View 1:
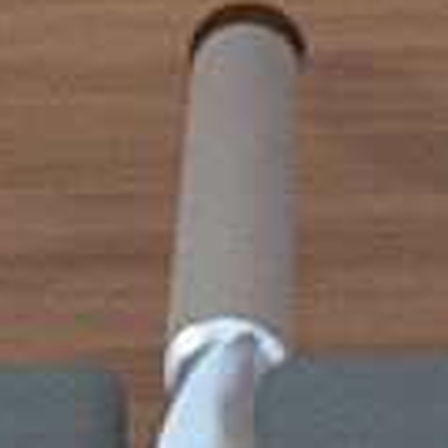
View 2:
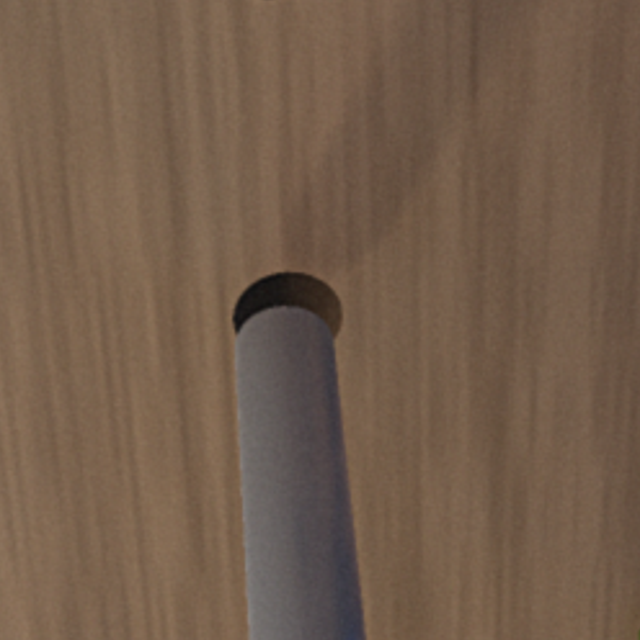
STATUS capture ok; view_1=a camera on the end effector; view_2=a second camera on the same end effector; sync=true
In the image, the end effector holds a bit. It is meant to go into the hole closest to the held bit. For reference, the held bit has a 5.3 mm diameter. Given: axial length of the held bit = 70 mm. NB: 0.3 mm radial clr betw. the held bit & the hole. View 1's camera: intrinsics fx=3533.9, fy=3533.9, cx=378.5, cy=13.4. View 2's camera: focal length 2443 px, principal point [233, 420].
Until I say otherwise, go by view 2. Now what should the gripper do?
It's lined up and straight, so guide it straight in.
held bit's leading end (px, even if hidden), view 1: [246, 68]
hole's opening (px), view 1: [247, 55]
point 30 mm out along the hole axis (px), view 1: [230, 343]
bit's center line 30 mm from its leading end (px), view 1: [227, 363]
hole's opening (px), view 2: [287, 317]
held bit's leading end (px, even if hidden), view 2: [284, 342]
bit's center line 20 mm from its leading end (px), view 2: [303, 585]
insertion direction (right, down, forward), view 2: [-0.03, -0.60, 0.80]
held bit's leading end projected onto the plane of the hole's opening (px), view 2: [282, 318]
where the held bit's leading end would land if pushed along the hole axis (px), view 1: [247, 49]
